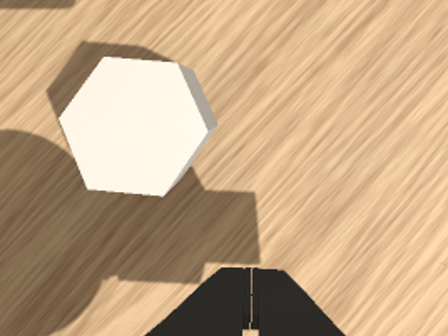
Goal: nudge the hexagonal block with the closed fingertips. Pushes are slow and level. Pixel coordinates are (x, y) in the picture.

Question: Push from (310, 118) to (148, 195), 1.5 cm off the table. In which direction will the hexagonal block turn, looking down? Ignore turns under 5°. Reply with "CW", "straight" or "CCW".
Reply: CW
